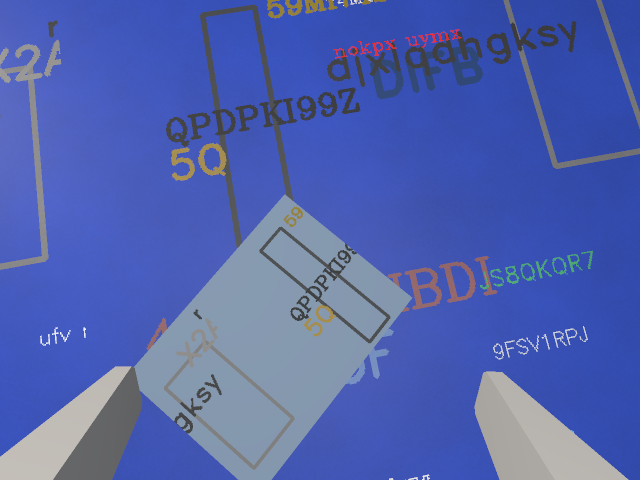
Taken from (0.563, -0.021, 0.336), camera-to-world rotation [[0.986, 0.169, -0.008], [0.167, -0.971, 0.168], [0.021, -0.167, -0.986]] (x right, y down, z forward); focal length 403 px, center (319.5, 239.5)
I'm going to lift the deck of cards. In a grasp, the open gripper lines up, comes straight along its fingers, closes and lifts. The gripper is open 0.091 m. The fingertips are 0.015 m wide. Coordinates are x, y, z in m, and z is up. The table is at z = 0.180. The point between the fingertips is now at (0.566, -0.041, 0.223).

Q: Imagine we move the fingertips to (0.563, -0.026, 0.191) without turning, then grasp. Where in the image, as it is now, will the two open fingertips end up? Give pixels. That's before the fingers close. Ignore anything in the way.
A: (179, 321) and (437, 325)

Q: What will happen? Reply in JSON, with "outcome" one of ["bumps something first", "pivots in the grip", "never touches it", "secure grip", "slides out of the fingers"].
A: {"outcome": "bumps something first"}
